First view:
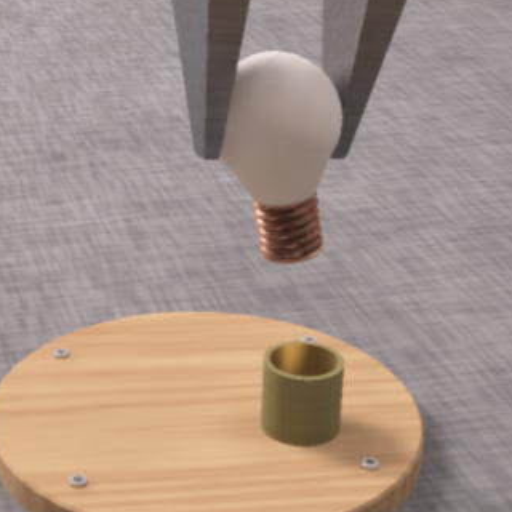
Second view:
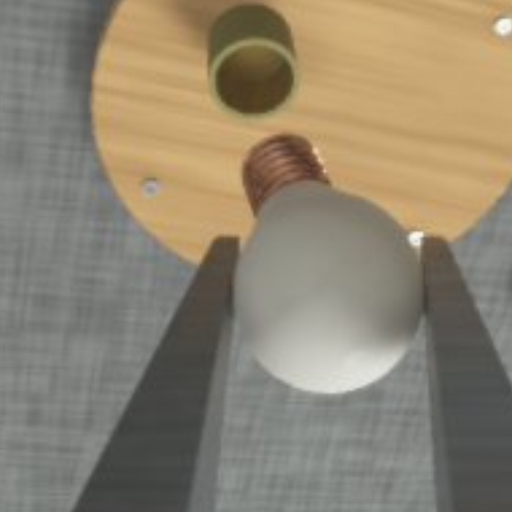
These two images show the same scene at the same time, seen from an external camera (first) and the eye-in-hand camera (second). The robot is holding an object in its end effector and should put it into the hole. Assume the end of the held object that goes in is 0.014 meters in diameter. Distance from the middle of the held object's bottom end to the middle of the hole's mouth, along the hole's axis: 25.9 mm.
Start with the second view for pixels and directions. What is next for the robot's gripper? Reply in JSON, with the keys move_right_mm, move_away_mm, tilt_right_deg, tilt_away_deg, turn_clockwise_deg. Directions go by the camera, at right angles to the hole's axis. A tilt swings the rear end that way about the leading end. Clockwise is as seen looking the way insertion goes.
{"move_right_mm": -2.3, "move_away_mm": -3.2, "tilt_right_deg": -9, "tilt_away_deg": -5, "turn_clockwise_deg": 0}
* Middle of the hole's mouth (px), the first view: (303, 359)
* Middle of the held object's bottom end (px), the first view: (292, 251)
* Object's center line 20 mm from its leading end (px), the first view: (280, 166)
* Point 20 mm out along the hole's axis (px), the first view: (308, 278)
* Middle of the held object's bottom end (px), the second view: (278, 165)
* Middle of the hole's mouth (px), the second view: (254, 80)
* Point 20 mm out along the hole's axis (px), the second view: (261, 133)
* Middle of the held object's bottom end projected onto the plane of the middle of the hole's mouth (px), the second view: (268, 92)
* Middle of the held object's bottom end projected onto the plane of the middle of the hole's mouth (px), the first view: (287, 356)
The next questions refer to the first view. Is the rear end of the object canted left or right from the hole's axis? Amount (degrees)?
10 deg left
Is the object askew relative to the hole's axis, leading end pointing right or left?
Right
